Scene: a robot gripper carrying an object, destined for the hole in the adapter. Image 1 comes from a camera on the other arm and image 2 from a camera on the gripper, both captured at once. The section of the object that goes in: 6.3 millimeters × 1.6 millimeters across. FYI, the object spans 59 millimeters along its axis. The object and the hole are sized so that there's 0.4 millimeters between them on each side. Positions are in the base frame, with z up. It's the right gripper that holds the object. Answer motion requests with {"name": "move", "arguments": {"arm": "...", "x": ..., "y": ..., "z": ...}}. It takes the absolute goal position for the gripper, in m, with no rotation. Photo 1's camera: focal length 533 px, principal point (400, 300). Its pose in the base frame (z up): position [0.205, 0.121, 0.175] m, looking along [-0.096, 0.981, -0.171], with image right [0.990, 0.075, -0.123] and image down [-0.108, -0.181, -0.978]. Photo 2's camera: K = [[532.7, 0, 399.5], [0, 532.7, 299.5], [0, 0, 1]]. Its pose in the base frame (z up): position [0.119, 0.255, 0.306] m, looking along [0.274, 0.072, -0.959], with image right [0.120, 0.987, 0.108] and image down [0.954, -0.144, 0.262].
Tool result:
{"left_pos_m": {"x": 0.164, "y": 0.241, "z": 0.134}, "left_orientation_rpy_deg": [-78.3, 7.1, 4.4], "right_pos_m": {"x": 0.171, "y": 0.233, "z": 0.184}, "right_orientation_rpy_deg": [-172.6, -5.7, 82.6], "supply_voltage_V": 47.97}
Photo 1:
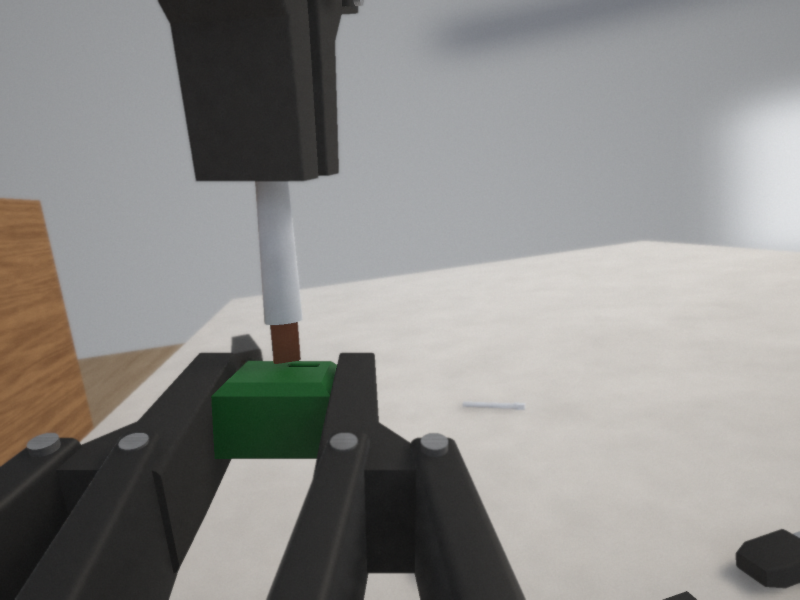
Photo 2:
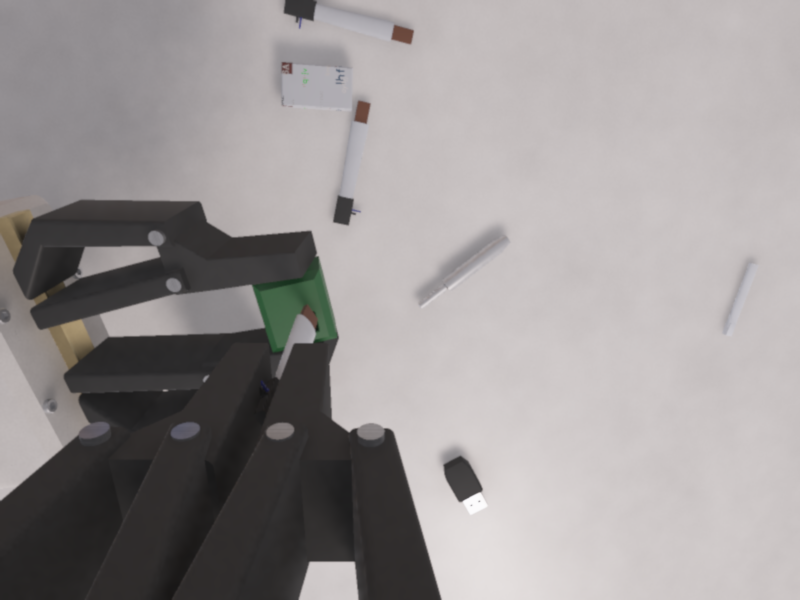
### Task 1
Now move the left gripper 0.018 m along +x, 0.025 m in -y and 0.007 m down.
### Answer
{"name": "move", "arguments": {"arm": "left", "x": 0.182, "y": 0.216, "z": 0.127}}

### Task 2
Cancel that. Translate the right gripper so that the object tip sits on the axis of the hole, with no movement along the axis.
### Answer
{"name": "move", "arguments": {"arm": "right", "x": 0.175, "y": 0.233, "z": 0.184}}
